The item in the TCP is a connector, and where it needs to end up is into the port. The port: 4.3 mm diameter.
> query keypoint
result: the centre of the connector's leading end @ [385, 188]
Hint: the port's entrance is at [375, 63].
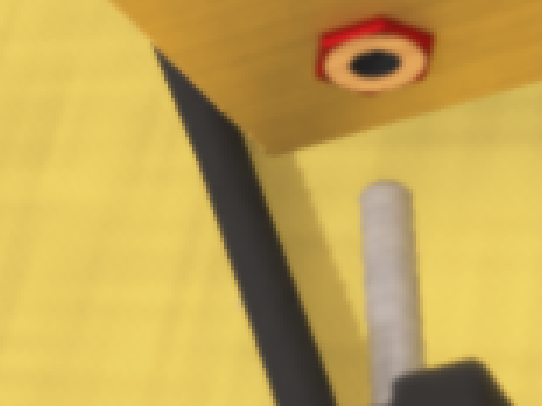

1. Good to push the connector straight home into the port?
Yes. It's lined up and straight, so guide it straight in.
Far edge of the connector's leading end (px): [385, 197]
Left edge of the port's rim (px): [348, 66]
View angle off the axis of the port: 57.5°
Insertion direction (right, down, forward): [-0.08, -0.78, 0.63]
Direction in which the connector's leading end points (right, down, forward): [-0.07, -0.79, 0.61]
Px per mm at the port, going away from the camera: 6.8
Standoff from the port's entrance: 0.0111 m
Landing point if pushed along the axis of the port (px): [375, 63]
